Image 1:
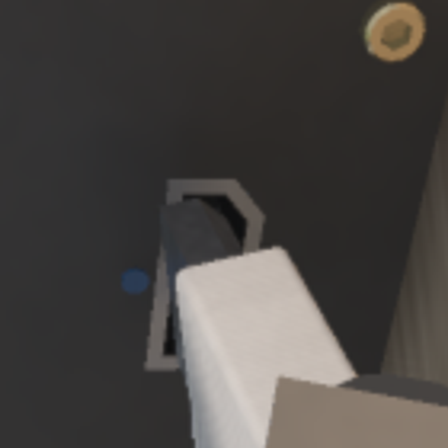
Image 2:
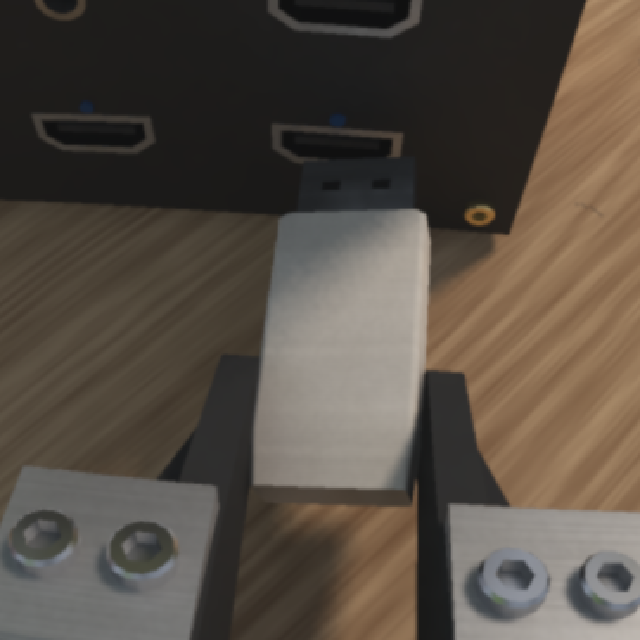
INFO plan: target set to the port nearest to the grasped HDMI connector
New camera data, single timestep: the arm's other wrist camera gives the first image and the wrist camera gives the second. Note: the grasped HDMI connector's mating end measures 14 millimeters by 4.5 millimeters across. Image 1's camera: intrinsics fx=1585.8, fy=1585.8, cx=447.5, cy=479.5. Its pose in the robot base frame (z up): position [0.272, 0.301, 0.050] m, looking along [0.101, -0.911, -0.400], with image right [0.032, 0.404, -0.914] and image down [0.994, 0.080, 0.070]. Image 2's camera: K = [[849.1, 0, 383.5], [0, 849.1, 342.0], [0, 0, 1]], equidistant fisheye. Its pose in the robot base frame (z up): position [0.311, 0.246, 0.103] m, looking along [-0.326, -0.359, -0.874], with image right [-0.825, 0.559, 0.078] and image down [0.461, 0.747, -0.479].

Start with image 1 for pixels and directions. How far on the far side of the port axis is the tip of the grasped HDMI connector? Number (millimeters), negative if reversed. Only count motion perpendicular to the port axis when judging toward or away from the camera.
-4.2

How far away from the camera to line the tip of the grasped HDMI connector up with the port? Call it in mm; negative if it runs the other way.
4.2

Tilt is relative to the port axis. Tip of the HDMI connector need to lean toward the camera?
No

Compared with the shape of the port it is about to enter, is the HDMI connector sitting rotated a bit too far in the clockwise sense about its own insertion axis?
No

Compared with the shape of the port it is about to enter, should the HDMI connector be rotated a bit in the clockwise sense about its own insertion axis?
Yes

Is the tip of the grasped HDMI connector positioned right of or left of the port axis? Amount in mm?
Left, 0.5 mm

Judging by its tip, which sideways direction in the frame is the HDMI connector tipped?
Left

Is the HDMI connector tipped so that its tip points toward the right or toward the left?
Its tip points toward the left.
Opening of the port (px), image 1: (205, 277)
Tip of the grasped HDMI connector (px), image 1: (198, 279)
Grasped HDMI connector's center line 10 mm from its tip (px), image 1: (242, 366)
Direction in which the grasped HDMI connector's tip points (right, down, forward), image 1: [-0.39, -0.66, 0.64]
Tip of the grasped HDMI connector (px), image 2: (361, 168)
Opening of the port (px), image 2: (336, 147)
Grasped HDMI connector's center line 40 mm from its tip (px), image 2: (333, 475)
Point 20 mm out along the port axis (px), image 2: (323, 272)
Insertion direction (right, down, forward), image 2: [0.05, -0.87, 0.48]
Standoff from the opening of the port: 5.3 mm
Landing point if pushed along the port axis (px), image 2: (364, 137)
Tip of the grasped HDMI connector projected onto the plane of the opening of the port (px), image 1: (181, 237)

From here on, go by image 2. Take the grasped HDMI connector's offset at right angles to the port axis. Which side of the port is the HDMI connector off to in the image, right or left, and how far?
Right, 3.5 mm

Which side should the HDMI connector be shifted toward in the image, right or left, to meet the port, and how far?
Left, 3.5 mm
